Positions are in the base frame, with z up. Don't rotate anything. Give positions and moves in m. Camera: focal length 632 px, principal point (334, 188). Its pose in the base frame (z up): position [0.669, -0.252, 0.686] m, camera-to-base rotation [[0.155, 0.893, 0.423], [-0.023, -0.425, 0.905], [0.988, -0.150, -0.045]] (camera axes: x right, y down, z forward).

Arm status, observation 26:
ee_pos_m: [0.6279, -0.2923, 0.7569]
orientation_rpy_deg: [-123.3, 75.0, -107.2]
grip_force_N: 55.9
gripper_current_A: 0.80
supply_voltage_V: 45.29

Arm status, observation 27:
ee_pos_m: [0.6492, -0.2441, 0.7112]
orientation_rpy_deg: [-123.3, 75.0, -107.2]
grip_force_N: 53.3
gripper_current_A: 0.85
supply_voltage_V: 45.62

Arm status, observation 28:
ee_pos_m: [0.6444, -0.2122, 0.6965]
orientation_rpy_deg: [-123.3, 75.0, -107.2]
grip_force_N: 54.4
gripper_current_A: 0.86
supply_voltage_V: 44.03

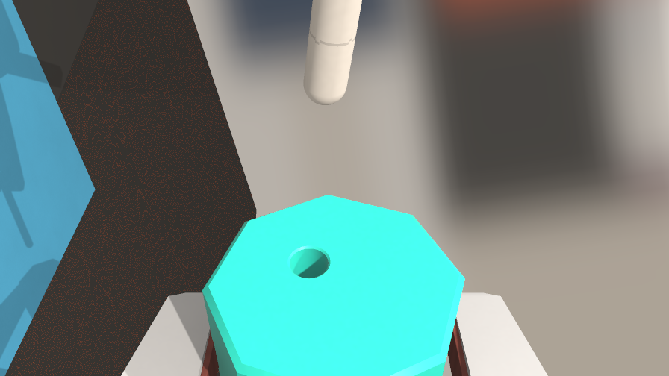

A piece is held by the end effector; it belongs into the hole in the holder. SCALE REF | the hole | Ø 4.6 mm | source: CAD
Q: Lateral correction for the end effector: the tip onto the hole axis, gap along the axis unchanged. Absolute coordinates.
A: [0.6442, -0.2125, 0.6948]

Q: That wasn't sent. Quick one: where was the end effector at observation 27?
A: [0.6492, -0.2441, 0.7112]

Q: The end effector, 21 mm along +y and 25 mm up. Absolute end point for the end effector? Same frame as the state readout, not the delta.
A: [0.6444, -0.1912, 0.7215]
